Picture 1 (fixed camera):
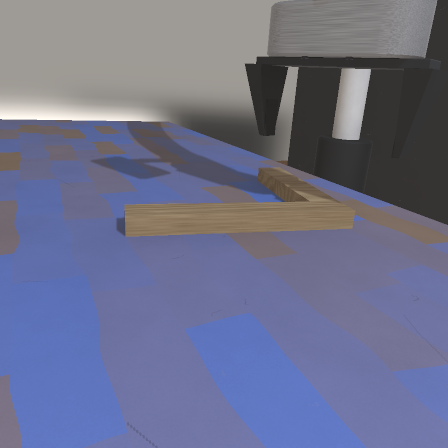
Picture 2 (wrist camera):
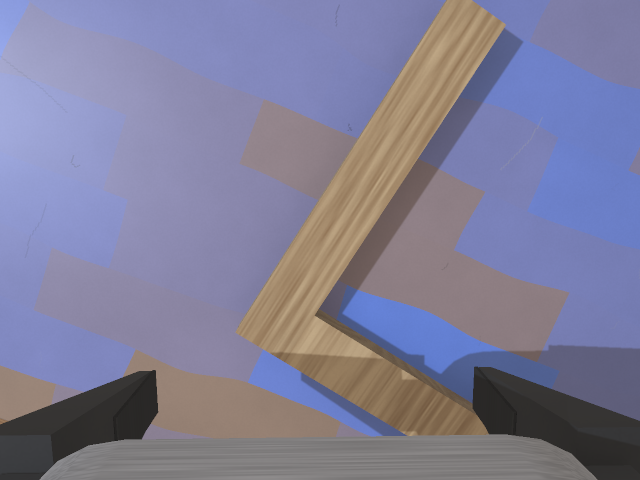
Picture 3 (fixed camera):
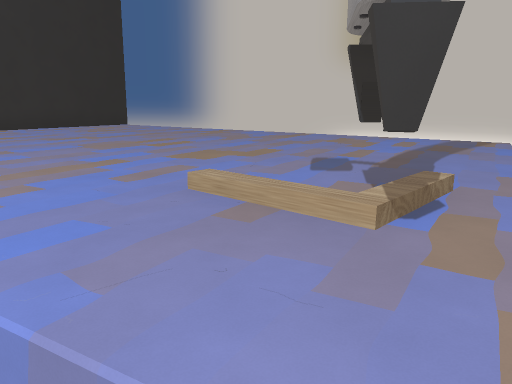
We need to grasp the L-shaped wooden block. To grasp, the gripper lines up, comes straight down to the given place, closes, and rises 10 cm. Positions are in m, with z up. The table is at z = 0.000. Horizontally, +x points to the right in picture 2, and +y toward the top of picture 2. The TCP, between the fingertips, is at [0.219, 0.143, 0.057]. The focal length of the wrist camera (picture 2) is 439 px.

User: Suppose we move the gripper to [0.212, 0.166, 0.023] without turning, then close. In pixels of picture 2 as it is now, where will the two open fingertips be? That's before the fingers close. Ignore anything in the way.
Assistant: [166, 297] and [428, 294]

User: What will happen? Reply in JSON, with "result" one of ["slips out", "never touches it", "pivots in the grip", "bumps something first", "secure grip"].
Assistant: {"result": "never touches it"}

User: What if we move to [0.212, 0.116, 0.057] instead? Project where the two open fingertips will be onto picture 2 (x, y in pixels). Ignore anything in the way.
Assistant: [141, 465] and [450, 460]

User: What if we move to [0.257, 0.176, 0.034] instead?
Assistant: [274, 278] and [552, 276]

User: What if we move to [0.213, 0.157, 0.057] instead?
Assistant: [138, 351] and [458, 347]

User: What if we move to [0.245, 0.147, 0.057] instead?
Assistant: [233, 378] and [548, 374]

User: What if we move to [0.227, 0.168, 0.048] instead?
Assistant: [185, 311] and [489, 308]

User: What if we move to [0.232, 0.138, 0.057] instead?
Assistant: [197, 403] and [510, 399]
